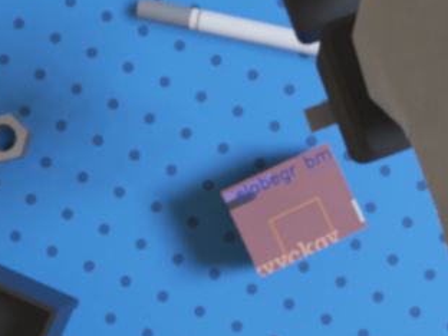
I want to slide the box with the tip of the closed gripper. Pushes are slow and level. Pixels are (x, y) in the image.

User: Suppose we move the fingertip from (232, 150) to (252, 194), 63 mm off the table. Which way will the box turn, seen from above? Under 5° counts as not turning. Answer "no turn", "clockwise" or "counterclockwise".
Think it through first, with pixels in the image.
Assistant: In the image, it goes mostly down.
The center of mass is at (294, 208).
The push's line passes left of the center of mass.
Pushing down, left of the center of mass, turns it counterclockwise.
Answer: counterclockwise
